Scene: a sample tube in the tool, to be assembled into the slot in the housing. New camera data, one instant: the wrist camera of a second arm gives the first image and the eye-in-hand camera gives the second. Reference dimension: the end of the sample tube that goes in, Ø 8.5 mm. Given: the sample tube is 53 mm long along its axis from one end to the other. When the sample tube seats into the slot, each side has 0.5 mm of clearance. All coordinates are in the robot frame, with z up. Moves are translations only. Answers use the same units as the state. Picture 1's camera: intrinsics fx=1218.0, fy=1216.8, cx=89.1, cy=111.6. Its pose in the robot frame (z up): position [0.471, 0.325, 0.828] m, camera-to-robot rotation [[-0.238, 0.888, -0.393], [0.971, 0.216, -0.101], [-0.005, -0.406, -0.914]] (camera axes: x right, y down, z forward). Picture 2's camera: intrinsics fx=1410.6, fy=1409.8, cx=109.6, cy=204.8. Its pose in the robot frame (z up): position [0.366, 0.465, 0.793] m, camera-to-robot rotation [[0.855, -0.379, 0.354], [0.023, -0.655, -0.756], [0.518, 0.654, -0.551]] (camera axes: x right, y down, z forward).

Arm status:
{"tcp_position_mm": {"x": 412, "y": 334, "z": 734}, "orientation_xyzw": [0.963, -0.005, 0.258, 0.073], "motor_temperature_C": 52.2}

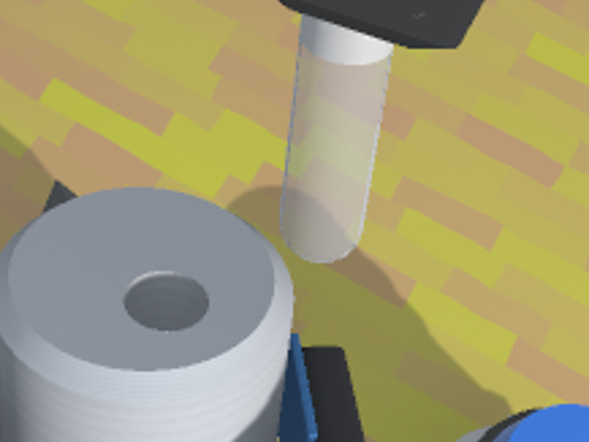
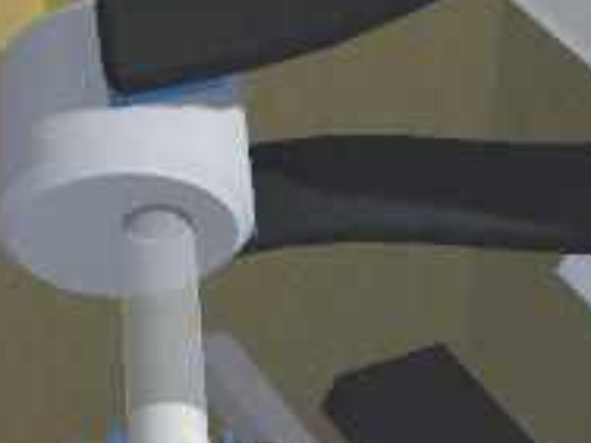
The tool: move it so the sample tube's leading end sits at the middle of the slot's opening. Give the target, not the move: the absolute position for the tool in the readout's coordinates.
{"x": 418, "y": 320, "z": 725}

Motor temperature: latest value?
52.2 C
